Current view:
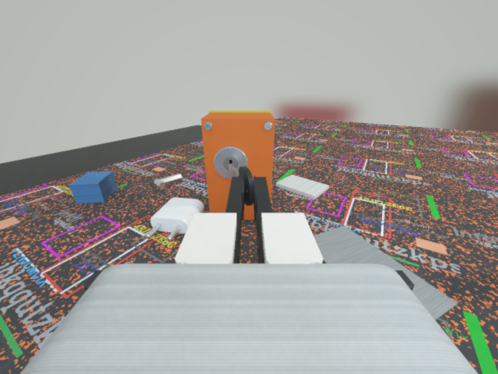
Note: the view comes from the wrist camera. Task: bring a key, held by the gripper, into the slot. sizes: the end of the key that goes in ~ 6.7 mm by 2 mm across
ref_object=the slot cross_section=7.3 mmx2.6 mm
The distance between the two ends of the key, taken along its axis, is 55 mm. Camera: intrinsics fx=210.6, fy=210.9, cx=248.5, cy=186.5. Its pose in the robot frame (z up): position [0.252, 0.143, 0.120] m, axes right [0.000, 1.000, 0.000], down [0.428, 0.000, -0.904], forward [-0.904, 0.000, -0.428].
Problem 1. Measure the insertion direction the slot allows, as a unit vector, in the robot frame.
[-1.00, 0.00, 0.00]
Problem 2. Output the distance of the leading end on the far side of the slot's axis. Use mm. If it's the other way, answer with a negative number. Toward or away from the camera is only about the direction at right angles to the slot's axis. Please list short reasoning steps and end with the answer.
Leading end at [229, 165], slot at [230, 163]
Gap along the axis ≈ 6.7 mm
Pushed straight in, it lands at [230, 162]
Its miss has a component of 1.2 px toward the camera
Scale that way ≈ 1.11 px/mm
Offset = 1.2 / 1.11 = 1.1 mm
So: -1.1
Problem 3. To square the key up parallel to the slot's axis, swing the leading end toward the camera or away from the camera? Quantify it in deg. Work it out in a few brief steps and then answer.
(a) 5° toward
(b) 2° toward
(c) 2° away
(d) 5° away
Leading end at [229, 165]
50 mm back along its center line: [249, 190]
If it were straight, that would be at [222, 192]
The difference has a component of 6.7 px toward the camera
At about 1.46 px/mm, that's 6.7 / 1.46 = 4.6 mm
Its tail end leans asin(4.6 / 50) = 5° that way, so its leading end points away from the camera
So: a
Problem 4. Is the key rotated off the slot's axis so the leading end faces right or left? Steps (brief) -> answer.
Leading end at [229, 165]
50 mm back along its center line: [249, 190]
If it were straight, that would be at [222, 192]
The difference has a component of 24.9 px right
At about 1.63 px/mm, that's 24.9 / 1.63 = 15.3 mm
Its tail end leans asin(15.3 / 50) = 18° that way, so its leading end points left
So: left
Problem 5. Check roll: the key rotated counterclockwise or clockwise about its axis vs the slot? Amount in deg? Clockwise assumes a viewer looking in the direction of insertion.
Hard to tell from this view: somewhere between 23° clockwise and 9° counterclockwise. A closer look or another angle would help.
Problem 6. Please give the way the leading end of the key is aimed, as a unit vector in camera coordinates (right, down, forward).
[-0.32, -0.40, 0.86]
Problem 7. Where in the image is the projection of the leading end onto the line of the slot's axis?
[230, 166]
